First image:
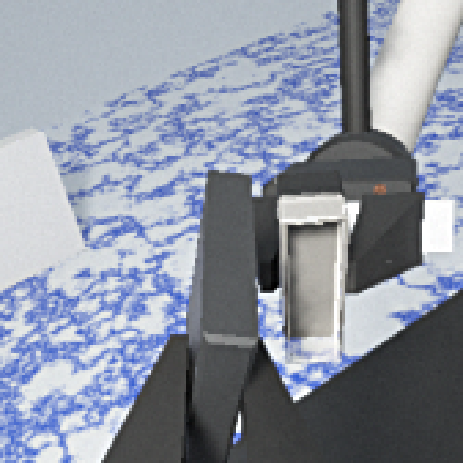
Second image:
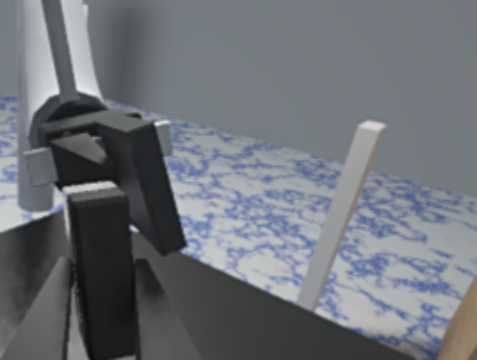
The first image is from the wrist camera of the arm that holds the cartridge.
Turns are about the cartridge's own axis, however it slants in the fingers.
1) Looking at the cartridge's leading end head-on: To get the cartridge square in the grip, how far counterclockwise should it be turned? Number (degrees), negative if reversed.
-7.0
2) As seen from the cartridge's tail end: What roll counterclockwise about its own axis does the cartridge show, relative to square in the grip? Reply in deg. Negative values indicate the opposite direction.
-7.0
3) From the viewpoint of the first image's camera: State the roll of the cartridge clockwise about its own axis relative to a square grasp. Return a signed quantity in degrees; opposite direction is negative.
7.0
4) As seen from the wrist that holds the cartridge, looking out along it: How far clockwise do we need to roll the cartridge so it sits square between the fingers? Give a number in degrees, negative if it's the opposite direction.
-7.0
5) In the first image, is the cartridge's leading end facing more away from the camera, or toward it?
Away
